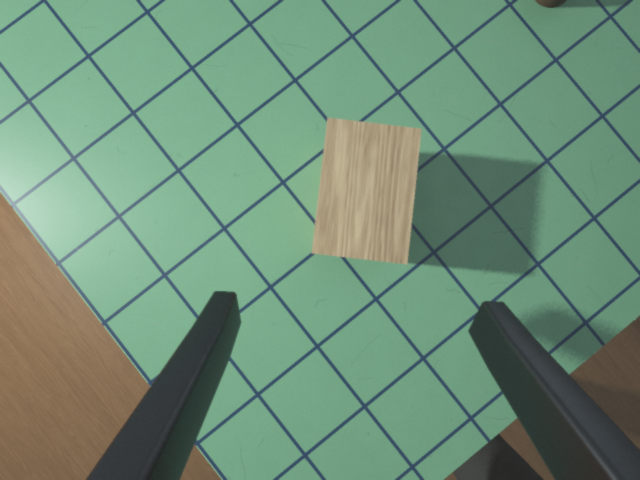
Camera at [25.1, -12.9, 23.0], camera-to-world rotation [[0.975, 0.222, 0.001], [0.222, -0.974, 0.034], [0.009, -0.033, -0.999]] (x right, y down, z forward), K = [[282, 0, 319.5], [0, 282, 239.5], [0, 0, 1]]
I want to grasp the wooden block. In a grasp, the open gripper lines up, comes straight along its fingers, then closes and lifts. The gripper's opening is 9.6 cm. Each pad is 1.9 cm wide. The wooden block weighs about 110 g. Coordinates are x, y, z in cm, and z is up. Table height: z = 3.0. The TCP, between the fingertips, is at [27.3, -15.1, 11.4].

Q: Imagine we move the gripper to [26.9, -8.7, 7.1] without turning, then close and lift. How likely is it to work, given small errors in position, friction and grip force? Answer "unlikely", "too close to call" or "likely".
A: likely

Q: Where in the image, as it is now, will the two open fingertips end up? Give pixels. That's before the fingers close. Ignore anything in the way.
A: [280, 181] and [449, 188]

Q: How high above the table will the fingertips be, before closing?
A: 4.1 cm

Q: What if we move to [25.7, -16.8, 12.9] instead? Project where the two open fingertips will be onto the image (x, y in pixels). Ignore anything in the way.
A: [173, 355] and [447, 365]

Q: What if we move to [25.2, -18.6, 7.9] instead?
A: [203, 351] and [385, 358]

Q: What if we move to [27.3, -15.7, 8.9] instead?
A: [249, 311] and [444, 318]

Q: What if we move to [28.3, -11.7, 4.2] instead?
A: [296, 239] and [439, 245]
